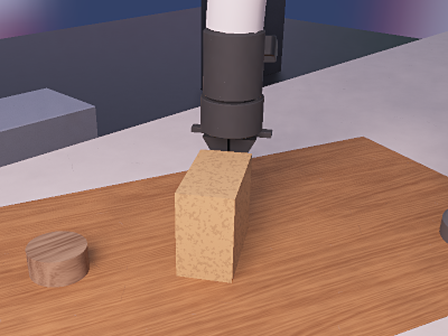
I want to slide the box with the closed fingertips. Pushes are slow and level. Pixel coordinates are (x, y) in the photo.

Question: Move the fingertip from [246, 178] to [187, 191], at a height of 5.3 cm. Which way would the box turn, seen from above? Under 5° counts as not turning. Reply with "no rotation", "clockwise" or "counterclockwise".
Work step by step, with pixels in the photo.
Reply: In the photo, it goes mostly left.
The center of mass is at [215, 212]. Projected to the push's height, it's at [215, 204].
The push's line passes above the center of mass.
Pushing left, above the center of mass, turns it counterclockwise.
Answer: counterclockwise
